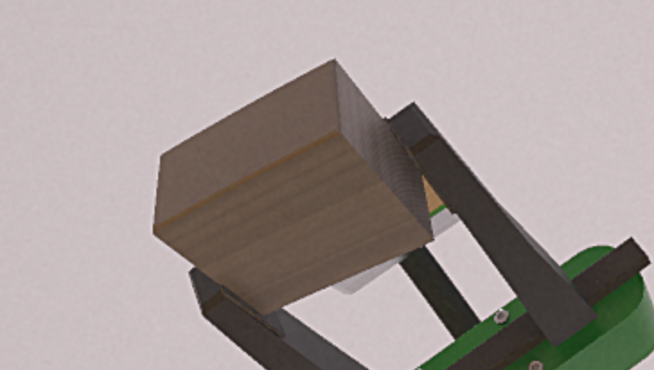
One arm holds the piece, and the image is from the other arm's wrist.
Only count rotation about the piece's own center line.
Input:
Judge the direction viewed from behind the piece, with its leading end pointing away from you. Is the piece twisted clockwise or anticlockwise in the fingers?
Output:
anticlockwise
